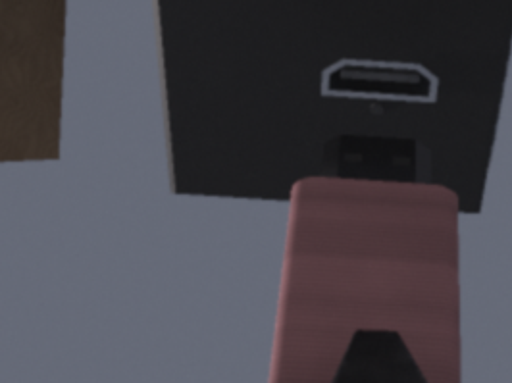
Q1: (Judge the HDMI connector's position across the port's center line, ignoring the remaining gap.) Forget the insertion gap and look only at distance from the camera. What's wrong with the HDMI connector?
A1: Too close to the camera.

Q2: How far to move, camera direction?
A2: 1.3 mm away from the camera.

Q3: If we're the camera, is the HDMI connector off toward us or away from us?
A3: toward us

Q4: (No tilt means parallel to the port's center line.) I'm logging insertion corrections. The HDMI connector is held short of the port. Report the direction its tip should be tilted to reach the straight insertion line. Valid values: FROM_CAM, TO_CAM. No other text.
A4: FROM_CAM

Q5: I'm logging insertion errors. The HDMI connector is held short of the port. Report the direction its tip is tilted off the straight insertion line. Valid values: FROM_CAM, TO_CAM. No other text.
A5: TO_CAM

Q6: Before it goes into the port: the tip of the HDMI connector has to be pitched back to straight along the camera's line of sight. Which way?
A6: Away from the lens
